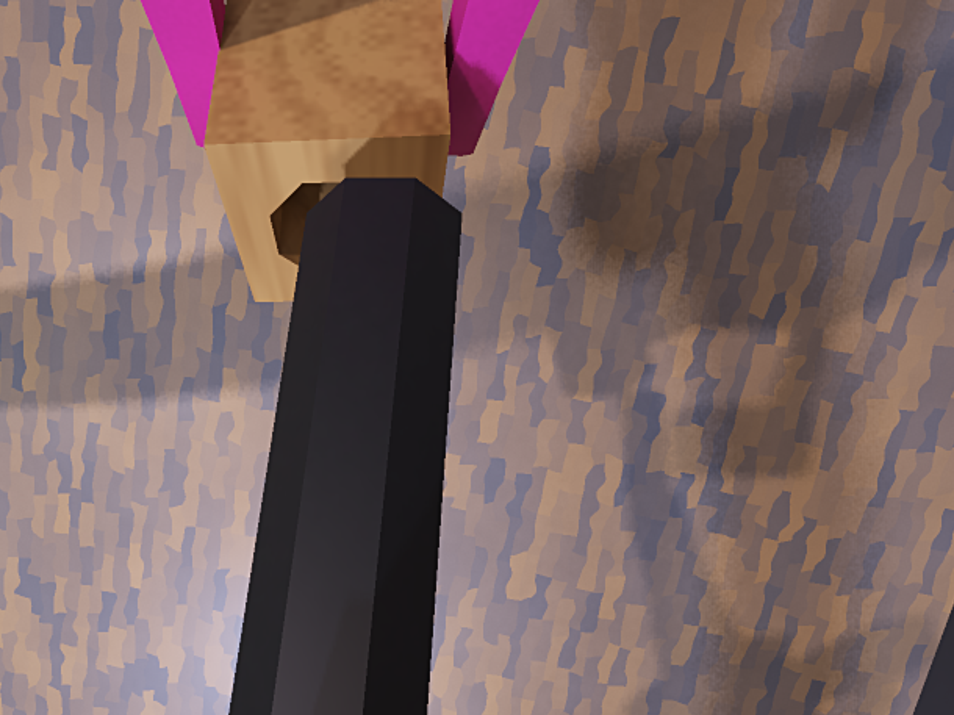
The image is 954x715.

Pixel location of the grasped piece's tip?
(384, 235)
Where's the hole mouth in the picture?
(334, 234)
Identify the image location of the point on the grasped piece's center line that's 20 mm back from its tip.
(365, 410)
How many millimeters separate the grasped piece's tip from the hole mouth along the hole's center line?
11.3 mm
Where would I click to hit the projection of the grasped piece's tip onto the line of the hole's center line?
(332, 303)
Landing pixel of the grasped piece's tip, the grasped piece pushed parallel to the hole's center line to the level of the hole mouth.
(384, 157)
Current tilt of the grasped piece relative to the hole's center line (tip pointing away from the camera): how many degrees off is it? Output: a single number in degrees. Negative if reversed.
-6
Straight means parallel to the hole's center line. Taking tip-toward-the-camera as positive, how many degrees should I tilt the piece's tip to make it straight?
-6 degrees
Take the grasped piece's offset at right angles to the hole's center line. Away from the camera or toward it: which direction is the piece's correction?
Away from the camera.
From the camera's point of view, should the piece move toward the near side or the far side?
Toward the far side.
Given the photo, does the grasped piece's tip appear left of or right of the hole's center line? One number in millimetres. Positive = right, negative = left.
6.0
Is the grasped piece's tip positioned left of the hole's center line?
No
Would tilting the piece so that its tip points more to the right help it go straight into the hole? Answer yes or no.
no
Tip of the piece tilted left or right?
Right
